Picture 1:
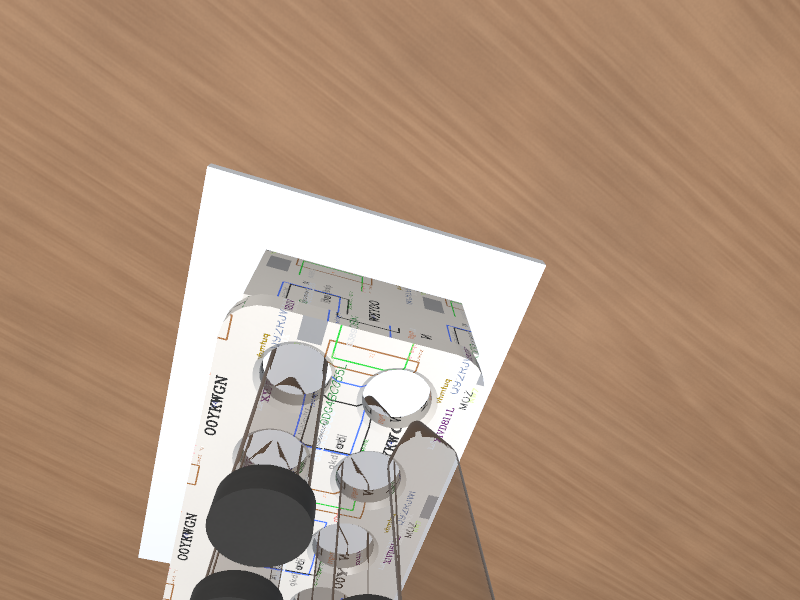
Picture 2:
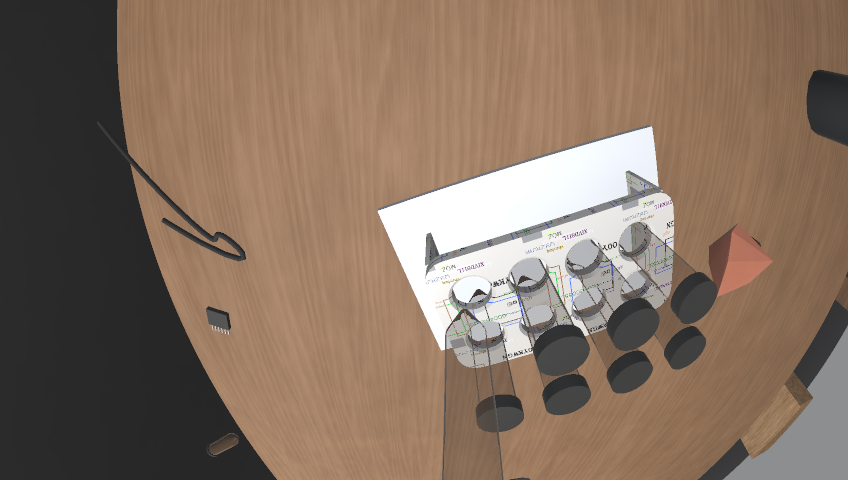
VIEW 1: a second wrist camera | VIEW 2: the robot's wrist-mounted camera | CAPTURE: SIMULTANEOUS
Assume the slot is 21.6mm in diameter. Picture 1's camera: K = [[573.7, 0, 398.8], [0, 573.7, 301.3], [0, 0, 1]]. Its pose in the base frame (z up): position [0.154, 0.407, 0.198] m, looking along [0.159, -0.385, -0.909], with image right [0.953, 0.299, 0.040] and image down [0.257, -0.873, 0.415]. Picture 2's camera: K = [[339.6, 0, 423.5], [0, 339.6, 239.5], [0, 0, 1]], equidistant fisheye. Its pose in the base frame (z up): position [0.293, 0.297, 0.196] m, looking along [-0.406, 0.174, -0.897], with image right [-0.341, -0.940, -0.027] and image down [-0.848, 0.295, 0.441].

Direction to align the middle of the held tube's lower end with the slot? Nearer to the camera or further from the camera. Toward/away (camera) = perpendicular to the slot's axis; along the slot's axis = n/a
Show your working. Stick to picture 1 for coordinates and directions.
Picture 1: leading end at (416,427), slot at (397,402)
Picture 2: leading end at (464,312), slot at (472,295)
Let g be the gap along the axis, d the offset away from picture 1's camera, and s the offset to the right in picture 1
s ≈ 5.0 mm
In picture 1 it looks 7.0 mm out along the axis: 0.57 g + 0.82 d - 0.02 s = 7.0
In picture 2 it looks 7.6 mm out along the axis: 0.59 g - 0.41 d - 0.7 s = 7.6
Solving: g = 16.7 mm, d = -3.0 mm
So: further
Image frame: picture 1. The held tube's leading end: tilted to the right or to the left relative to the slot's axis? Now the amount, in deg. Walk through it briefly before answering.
Leading end at (416,427)
50 mm back along its center line: (442,579)
If it were straight, that would be at (433,582)
The difference has a component of 9.2 px to the right
At about 5.06 px/mm, that's 9.2 / 5.06 = 1.8 mm
Its tail end leans asin(1.8 / 50) = 2° that way, so its leading end points to the left
So: left, 2 degrees
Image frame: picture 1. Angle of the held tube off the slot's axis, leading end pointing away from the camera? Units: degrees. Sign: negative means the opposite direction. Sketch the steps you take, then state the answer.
If it were straight, the held tube would be seen about 37° from end-on
It's seen about 37° from end-on
Its tail end leans 37 - 37 = 0°
So: 0
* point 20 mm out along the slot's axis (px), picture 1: (399,444)
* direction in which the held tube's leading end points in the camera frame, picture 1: [-0.08, -0.40, 0.91]
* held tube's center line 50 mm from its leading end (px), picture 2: (469,393)
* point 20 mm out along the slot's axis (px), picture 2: (476,319)
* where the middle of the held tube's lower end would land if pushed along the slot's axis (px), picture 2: (462,292)
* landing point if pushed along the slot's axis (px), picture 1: (412,393)
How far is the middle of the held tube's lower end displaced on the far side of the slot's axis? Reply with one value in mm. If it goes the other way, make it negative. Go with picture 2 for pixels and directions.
-2.7
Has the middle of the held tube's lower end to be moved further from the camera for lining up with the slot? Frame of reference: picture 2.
yes
